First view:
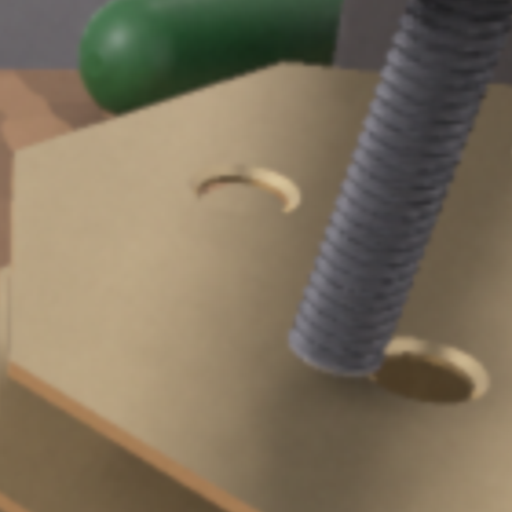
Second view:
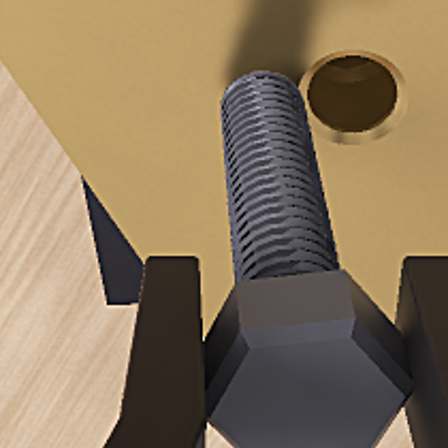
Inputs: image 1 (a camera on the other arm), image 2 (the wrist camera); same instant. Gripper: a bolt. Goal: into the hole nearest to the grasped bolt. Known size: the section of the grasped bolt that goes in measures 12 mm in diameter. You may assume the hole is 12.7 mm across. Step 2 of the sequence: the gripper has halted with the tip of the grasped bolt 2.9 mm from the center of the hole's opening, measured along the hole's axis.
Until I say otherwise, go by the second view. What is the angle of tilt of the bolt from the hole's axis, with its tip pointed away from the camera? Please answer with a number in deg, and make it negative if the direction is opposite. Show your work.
If it were straight, the bolt would be seen about 31° from end-on
It's seen about 32° from end-on
Its back end leans 32 - 31 = 1° farther from the camera, so its tip points closer to the camera
Answer: -1

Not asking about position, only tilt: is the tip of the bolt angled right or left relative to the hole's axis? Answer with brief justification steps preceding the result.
Tip at [261, 105]
50 mm back along its center line: [301, 366]
If it were straight, that would be at [249, 363]
The difference has a component of 51.5 px right
At about 10.0 px/mm, that's 51.5 / 10.0 = 5.2 mm
Its back end leans asin(5.2 / 50) = 6° that way, so its tip points left
Answer: left

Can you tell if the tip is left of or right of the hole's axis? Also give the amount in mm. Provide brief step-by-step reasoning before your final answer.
Tip at [261, 105], hole at [352, 98]
Gap along the axis ≈ 2.9 mm
Pushed straight in, it lands at [262, 94]
Its miss has a component of 90.2 px left
Scale that way ≈ 7.1 px/mm
Offset = 90.2 / 7.1 = 12.7 mm
Answer: 12.7 mm left
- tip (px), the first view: [333, 353]
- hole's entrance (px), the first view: [425, 370]
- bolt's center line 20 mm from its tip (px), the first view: [390, 199]
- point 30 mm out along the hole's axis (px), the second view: [364, 229]
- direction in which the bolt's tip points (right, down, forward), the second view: [-0.02, -0.44, 0.90]
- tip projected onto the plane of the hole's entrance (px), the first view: [328, 374]
